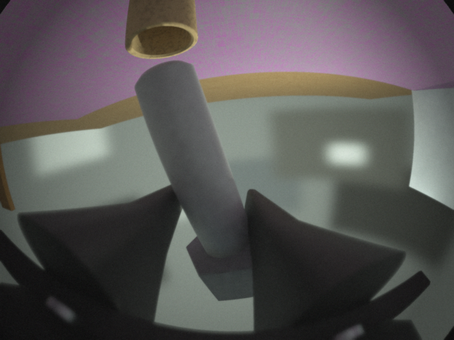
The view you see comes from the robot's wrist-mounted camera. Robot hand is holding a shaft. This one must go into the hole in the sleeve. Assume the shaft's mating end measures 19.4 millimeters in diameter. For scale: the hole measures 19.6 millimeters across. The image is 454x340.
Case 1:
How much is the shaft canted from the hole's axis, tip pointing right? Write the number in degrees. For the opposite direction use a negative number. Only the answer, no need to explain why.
-12.6
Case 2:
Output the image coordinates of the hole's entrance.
[161, 44]
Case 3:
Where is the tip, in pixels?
[162, 72]
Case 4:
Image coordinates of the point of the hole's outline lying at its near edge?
[161, 27]
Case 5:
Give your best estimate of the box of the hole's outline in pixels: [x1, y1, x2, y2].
[131, 27, 191, 56]
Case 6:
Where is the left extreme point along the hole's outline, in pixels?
[131, 48]
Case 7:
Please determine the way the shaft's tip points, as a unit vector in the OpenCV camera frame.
[-0.32, -0.90, -0.28]
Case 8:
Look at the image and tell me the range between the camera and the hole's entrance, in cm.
6.2 cm
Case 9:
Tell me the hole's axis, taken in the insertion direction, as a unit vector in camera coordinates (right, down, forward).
[-0.12, -0.96, -0.24]
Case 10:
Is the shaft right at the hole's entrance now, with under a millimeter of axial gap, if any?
no
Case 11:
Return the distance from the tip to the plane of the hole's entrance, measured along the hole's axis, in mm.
10.9
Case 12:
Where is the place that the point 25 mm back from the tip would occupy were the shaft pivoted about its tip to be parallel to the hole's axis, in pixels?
[171, 151]
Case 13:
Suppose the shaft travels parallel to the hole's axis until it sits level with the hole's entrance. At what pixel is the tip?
[161, 44]
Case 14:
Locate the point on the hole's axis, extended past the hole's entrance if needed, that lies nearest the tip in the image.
[162, 72]
